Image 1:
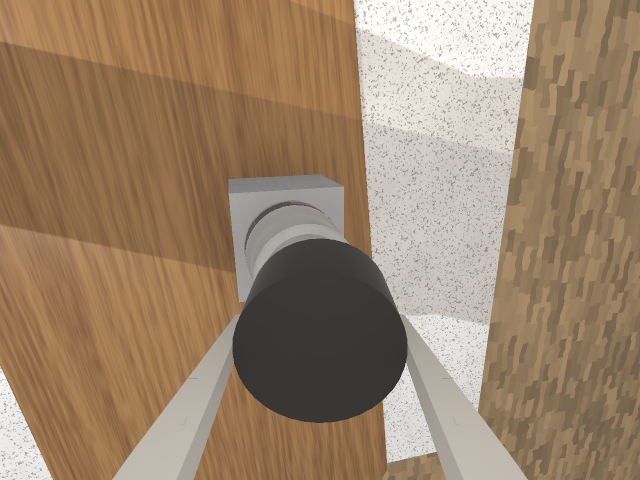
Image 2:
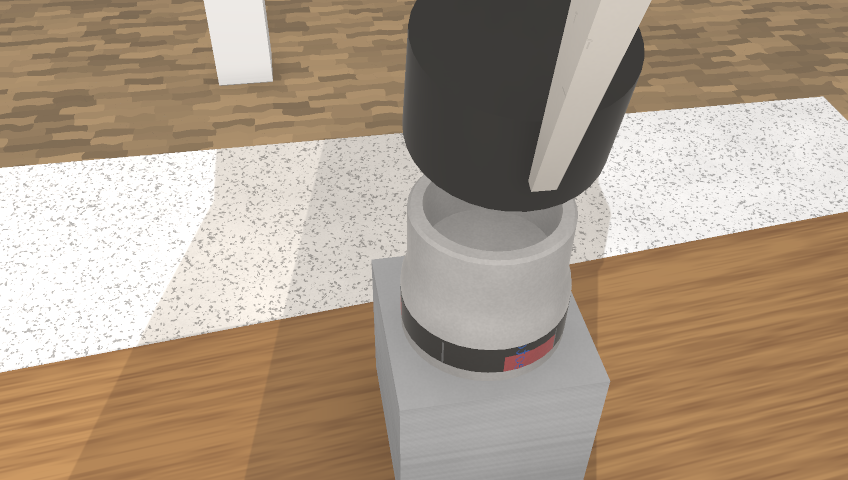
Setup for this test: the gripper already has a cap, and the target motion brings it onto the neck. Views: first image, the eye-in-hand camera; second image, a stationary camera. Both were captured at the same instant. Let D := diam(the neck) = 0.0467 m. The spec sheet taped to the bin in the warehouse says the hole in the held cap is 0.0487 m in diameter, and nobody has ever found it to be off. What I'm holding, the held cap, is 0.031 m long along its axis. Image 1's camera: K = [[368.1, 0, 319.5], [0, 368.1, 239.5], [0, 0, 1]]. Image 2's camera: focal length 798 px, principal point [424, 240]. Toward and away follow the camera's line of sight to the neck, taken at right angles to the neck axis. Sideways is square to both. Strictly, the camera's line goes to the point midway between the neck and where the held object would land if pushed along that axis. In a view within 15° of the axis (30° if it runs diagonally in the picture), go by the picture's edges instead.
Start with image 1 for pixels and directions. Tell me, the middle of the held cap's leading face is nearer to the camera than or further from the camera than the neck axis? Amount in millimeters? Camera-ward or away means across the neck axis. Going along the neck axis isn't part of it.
further, 2 mm
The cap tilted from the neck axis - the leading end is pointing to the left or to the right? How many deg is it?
right, 12°
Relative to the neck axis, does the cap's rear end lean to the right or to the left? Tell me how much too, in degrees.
left, 12°
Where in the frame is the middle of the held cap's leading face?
[320, 304]
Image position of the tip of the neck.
[307, 275]
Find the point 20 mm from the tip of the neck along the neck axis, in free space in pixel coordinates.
[317, 295]
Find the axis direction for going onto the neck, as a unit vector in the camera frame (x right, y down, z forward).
[-0.23, -0.28, 0.93]
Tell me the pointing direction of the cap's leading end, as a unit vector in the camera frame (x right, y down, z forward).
[0.00, -0.31, 0.95]
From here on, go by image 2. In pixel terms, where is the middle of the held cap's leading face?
[505, 129]
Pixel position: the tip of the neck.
[492, 203]
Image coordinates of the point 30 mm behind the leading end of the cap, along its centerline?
[525, 37]
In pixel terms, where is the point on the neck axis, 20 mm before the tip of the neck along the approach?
[497, 143]
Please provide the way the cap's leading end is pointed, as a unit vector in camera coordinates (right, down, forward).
[-0.06, 0.57, 0.82]
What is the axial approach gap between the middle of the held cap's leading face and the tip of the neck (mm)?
24 mm
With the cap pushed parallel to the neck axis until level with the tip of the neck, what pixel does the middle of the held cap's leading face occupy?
[498, 202]
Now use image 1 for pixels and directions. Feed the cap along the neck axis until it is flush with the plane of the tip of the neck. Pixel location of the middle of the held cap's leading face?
[307, 279]
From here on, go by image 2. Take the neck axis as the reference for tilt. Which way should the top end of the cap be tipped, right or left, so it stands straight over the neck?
It should be tipped left.
